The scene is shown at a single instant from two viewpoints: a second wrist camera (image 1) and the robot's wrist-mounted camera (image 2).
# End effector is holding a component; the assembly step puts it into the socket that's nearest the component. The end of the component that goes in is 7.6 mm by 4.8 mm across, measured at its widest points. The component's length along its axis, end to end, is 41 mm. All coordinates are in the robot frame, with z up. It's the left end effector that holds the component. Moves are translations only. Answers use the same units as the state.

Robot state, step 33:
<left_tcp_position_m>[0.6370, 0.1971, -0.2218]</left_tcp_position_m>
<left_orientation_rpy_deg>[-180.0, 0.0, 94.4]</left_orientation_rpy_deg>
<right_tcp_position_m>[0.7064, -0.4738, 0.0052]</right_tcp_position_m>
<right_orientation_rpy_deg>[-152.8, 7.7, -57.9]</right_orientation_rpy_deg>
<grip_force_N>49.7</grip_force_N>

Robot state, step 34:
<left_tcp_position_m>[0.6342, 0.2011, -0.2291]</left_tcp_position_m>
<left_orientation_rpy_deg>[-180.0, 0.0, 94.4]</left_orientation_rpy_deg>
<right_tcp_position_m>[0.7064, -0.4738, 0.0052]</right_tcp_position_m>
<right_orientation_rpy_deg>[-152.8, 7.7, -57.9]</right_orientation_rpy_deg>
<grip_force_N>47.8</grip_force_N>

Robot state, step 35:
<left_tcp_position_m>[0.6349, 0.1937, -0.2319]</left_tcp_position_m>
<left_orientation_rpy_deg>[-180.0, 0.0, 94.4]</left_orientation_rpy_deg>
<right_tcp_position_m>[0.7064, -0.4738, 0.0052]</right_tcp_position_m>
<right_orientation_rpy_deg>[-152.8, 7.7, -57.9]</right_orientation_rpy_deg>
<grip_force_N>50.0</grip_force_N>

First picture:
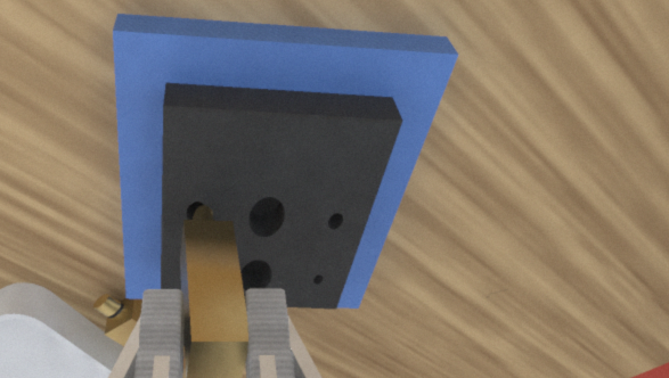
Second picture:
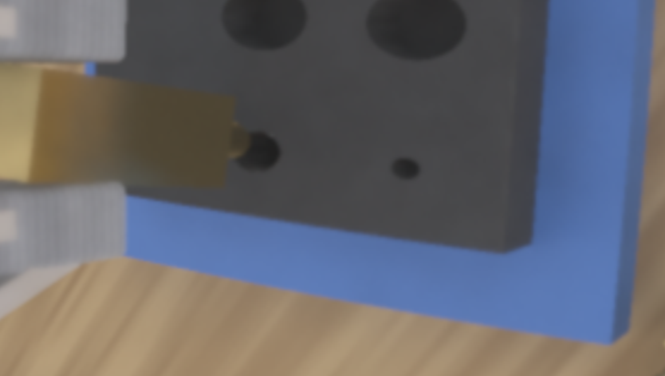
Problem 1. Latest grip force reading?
50.0 N
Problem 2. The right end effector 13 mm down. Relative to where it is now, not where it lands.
[0.0000, 0.0000, -0.0130]
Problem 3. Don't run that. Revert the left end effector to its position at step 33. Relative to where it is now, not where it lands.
[0.0021, 0.0034, 0.0101]
